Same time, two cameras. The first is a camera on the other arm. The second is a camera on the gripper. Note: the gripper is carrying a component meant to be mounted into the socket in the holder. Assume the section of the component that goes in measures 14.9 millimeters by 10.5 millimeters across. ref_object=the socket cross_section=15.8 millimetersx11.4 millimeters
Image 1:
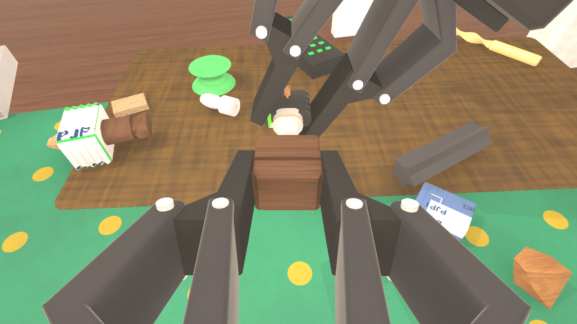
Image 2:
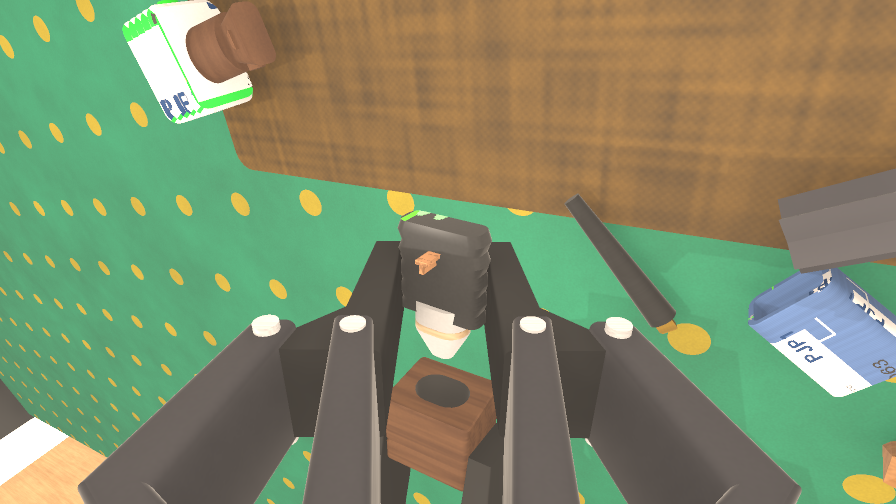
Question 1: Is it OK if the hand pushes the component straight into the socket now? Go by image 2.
Not yet. Twist the component 3.2° anticlockwise, as seen from its rear end. Then push it straight in.
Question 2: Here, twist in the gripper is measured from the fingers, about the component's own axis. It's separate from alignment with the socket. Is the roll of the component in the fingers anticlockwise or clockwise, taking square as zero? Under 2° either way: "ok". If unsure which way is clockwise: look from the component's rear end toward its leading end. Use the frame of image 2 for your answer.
Clockwise
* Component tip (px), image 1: [287, 136]
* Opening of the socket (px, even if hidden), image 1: [287, 154]
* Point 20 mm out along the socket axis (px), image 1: [287, 128]
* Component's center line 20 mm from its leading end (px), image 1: [287, 113]
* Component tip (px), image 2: [442, 352]
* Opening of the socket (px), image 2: [442, 390]
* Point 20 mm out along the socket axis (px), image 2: [442, 331]
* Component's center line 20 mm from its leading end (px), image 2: [443, 287]
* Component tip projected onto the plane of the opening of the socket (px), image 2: [442, 390]
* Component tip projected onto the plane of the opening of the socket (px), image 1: [287, 154]
